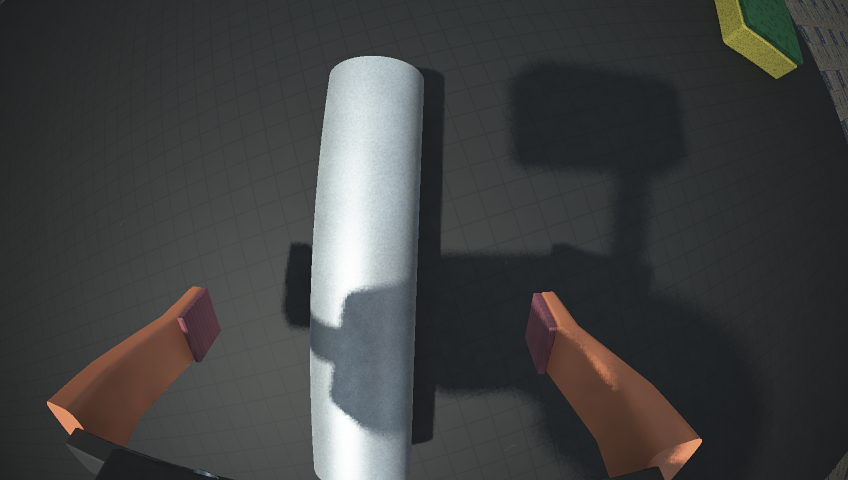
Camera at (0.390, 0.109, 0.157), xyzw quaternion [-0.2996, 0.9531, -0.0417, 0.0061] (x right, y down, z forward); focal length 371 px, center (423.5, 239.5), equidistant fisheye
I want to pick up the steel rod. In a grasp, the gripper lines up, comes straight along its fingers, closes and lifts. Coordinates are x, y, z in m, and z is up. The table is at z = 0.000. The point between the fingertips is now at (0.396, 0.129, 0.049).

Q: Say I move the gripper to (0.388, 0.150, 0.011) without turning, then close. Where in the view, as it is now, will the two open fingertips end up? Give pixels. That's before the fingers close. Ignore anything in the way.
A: (250, 349) and (488, 356)

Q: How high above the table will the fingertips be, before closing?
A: 0.011 m

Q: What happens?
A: It swings in the fingers, since they grip too far from its center of mass.

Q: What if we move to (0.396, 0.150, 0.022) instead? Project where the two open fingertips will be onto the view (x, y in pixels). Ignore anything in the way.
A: (225, 343) and (476, 353)

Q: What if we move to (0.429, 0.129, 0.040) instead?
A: (168, 251) and (437, 254)

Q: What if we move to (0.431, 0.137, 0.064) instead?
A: (115, 263) and (420, 271)
